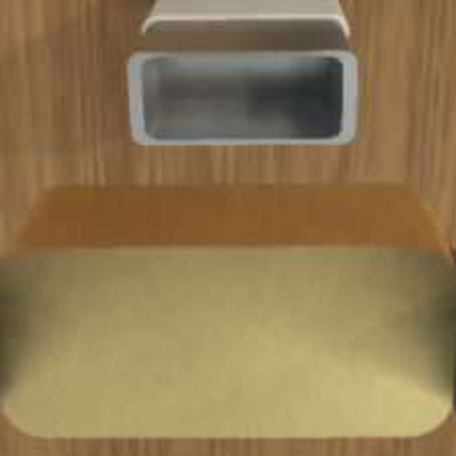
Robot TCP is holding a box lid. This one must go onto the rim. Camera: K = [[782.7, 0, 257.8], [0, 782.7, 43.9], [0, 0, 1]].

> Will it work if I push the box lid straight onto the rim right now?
Yes. It's lined up and straight, so push it straight on.

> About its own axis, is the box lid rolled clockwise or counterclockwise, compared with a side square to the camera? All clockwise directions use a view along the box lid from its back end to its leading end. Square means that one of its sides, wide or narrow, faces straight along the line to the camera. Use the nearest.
counterclockwise

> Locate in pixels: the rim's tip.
[242, 98]

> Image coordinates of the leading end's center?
[230, 269]

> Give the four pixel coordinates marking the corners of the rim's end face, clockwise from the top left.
[126, 52], [357, 50], [355, 144], [131, 145]

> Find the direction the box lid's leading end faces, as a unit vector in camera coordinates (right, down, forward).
[0.01, -0.28, 0.96]

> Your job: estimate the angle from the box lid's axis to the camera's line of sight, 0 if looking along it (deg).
32.4 degrees

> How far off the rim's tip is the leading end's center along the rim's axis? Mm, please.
59.4 mm

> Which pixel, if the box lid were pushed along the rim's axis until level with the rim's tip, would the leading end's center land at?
[242, 98]

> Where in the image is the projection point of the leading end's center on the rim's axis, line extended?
[230, 269]
